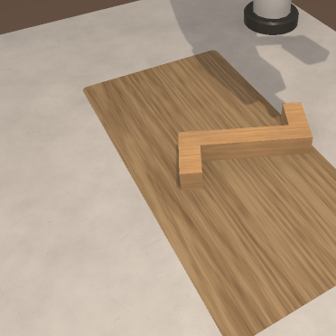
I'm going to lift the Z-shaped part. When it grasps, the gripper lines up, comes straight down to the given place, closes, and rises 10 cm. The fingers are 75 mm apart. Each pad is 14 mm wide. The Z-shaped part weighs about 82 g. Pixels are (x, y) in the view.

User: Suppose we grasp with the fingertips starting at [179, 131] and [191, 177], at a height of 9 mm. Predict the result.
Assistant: A finger hits the Z-shaped part on the way in.
